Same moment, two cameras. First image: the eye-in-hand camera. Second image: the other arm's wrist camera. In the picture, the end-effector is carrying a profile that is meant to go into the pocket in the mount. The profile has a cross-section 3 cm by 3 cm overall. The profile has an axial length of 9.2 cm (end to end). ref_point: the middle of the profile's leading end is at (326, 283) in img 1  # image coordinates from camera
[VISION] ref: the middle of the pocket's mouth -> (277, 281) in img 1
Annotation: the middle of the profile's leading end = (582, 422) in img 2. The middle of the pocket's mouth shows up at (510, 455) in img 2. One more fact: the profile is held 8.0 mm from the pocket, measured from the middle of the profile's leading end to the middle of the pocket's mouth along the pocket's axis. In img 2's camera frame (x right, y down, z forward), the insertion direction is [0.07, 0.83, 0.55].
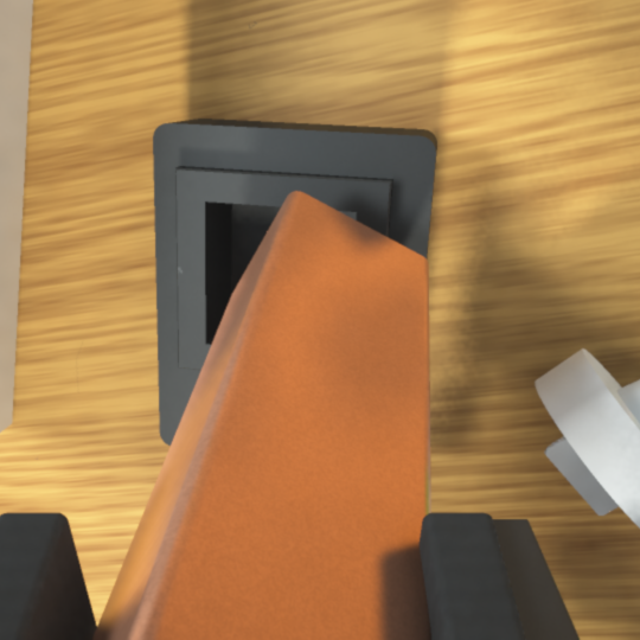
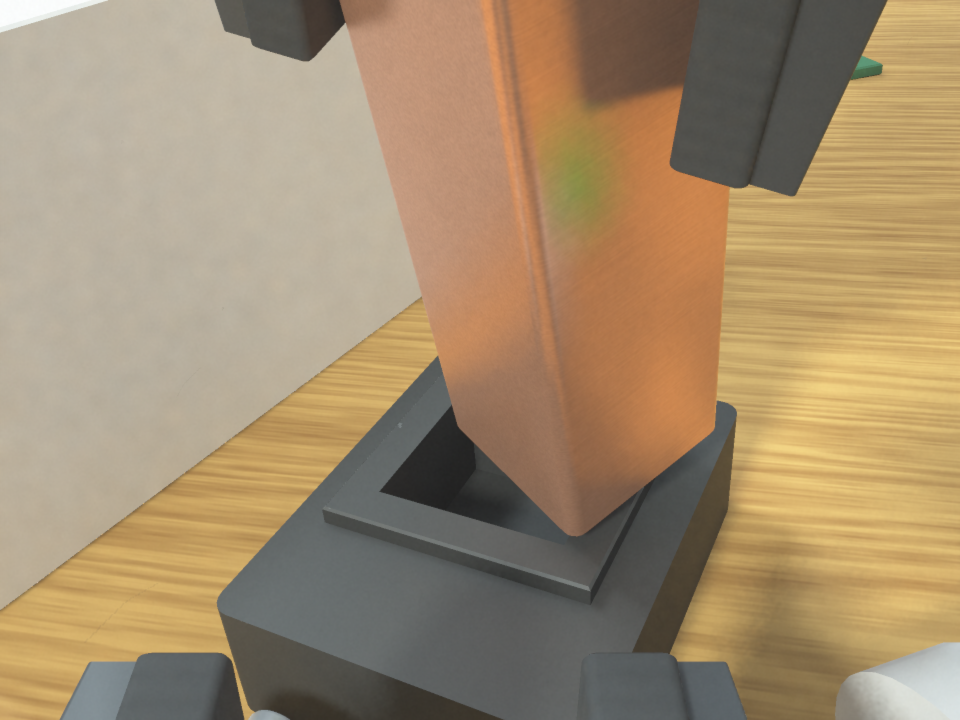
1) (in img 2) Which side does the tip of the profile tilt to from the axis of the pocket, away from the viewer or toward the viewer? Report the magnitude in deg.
17° away
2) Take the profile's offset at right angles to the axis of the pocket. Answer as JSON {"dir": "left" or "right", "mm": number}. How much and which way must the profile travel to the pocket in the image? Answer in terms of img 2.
{"dir": "left", "mm": 12}
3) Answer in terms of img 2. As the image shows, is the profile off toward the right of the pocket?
Yes
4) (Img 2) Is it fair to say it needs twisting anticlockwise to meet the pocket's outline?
Yes
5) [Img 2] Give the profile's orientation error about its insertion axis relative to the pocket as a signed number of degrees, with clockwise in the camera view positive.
28°
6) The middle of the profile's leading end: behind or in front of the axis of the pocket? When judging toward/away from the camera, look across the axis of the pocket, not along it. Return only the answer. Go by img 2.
in front
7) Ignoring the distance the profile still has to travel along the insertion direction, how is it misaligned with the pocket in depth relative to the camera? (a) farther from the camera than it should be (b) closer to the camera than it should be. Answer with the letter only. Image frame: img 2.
b
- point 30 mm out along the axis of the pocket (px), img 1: (238, 326)
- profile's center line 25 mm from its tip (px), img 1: (309, 362)
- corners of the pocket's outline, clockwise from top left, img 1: (205, 201), (356, 212), (347, 359), (205, 344)
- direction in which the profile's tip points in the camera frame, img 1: [0.14, -0.55, 0.82]
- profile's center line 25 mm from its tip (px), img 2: (571, 316)
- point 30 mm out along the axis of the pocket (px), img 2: (500, 298)
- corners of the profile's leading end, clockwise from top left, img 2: (451, 420), (590, 321), (721, 424), (574, 542)
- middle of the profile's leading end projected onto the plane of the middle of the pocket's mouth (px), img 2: (583, 462)
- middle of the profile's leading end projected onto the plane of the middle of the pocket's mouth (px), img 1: (332, 272)
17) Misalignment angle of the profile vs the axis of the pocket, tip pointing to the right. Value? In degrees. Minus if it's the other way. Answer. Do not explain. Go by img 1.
-2
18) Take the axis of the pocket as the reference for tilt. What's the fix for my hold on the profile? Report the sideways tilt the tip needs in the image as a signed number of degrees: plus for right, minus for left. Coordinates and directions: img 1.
2°
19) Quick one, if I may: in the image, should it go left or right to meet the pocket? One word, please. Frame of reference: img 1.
left
